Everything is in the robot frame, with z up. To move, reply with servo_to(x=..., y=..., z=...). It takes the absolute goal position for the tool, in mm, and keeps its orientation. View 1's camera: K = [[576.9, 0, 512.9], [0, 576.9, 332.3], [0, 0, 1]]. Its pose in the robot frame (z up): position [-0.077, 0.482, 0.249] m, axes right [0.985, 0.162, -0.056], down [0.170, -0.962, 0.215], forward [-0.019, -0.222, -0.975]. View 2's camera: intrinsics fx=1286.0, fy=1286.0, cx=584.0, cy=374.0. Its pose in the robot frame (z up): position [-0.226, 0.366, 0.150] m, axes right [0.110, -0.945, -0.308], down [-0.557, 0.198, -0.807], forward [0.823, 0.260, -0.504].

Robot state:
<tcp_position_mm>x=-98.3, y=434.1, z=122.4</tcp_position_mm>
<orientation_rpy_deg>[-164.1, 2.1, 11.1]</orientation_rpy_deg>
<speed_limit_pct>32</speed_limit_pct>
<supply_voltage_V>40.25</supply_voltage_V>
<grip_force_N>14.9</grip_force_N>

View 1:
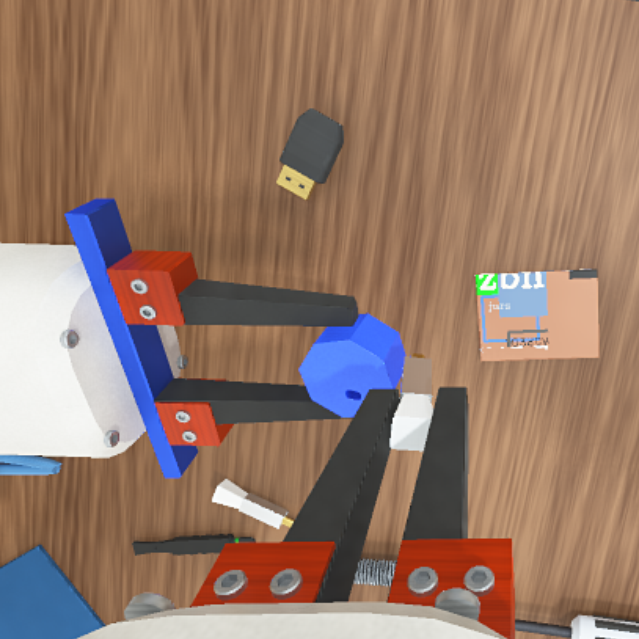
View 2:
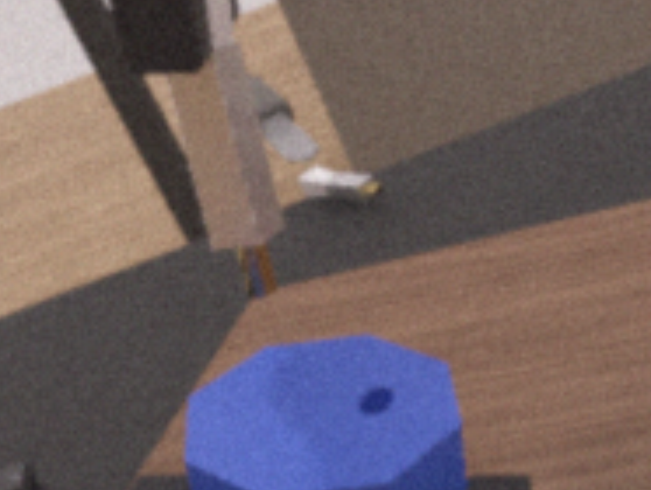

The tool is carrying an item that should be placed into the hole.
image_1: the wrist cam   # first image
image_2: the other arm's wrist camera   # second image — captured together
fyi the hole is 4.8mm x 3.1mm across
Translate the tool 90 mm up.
servo_to(x=-98.3, y=434.1, z=212.4)

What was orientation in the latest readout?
[-164.1, 2.1, 11.1]
